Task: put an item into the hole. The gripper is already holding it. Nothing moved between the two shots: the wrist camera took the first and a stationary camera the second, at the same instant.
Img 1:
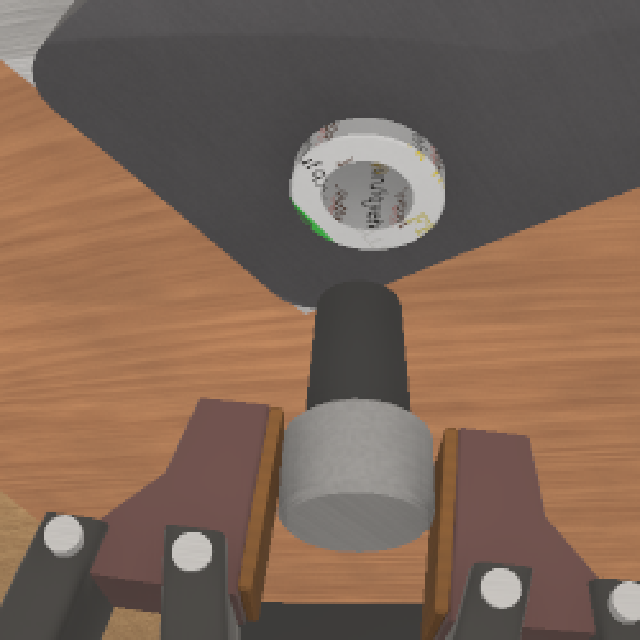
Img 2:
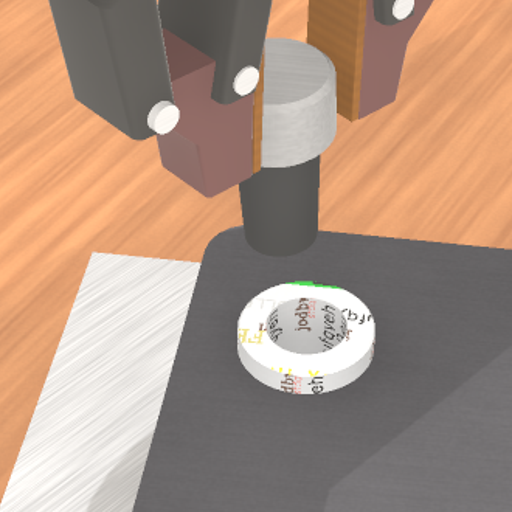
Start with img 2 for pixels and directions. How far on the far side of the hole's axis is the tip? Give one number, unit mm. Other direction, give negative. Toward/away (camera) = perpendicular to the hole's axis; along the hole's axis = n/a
4.3
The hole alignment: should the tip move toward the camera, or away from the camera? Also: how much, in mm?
4.3 mm toward
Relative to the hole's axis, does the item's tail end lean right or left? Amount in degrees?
3° left
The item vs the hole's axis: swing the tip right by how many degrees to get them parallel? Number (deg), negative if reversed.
-3
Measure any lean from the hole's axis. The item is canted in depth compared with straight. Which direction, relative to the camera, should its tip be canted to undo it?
Toward the camera
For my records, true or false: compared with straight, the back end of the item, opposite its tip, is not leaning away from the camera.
True
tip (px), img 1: [359, 309]
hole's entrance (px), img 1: [367, 197]
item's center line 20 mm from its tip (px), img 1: [357, 422]
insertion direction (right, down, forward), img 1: [0.09, -0.88, 0.46]
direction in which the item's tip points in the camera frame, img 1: [0.02, -0.88, 0.47]
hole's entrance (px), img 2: [306, 325]
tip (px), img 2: [281, 231]
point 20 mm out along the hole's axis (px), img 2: [310, 239]
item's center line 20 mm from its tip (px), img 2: [277, 142]
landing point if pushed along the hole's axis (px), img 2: [279, 308]
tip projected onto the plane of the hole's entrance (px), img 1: [368, 227]
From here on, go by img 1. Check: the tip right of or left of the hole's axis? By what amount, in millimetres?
0.7 mm right
